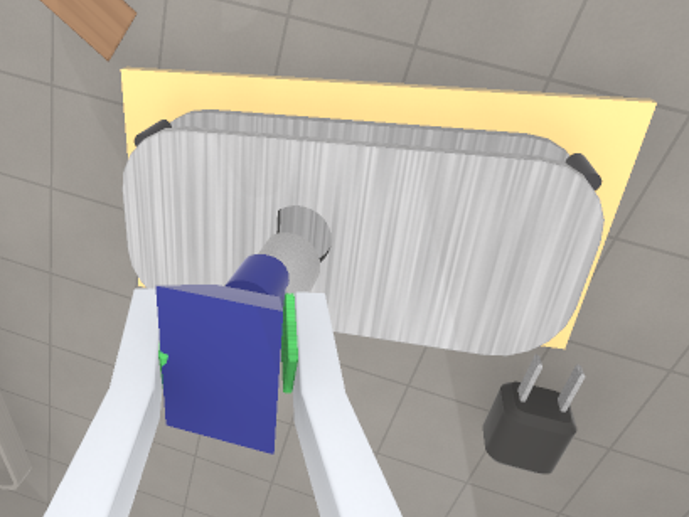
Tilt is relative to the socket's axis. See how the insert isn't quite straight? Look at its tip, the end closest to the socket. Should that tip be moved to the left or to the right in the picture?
Left
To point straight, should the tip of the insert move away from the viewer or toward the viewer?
away
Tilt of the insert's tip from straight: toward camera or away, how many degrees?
Toward, 3°
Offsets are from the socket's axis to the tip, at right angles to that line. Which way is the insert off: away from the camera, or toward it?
away
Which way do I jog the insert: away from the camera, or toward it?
toward
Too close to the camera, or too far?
Too far.
